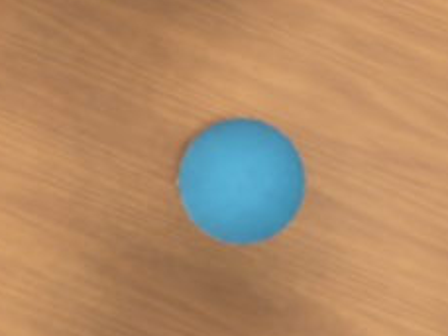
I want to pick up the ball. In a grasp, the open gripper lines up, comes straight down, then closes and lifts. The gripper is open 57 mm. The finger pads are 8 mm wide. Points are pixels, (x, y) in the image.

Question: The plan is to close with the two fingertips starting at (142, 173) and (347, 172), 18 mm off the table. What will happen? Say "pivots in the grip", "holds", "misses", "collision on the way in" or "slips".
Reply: holds
